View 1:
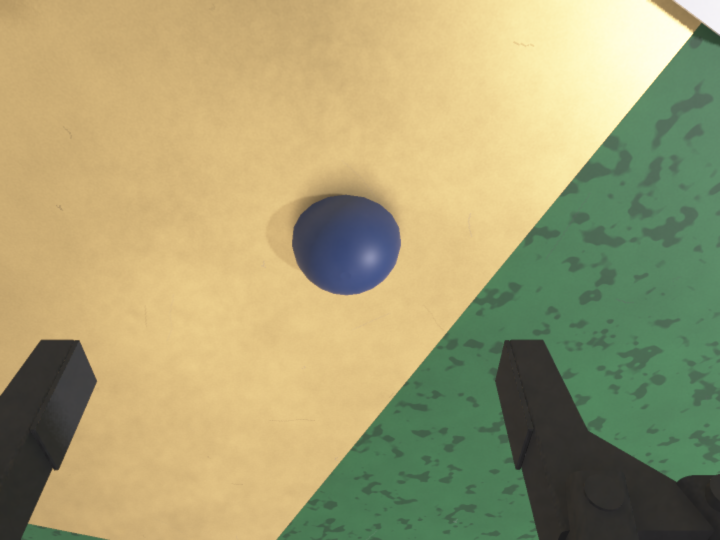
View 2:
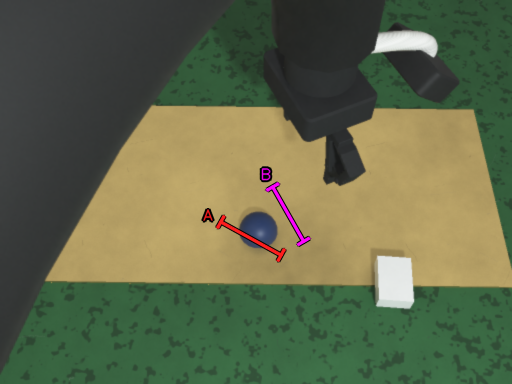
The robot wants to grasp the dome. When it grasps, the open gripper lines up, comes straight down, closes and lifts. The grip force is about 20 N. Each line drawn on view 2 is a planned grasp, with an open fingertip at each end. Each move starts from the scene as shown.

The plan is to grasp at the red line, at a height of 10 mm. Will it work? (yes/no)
no

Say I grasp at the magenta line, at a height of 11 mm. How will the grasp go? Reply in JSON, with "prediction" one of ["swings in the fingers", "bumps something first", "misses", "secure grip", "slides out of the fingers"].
{"prediction": "misses"}
